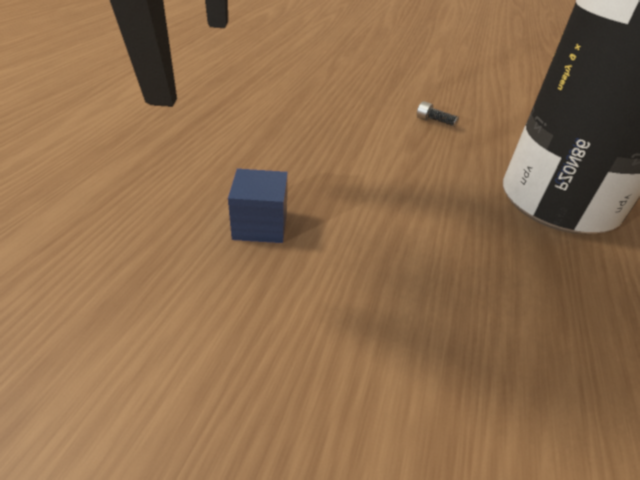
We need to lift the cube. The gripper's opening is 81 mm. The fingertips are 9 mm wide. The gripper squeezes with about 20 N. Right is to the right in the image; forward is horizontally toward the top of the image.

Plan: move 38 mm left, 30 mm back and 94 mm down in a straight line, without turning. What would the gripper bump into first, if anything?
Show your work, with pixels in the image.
Path of the gripper's tip: [195, 58] to [127, 278]
Height above the table: 80 mm to -14 mm
After 91 mm, a finger hits the table at [169, 197].
Answer: The table
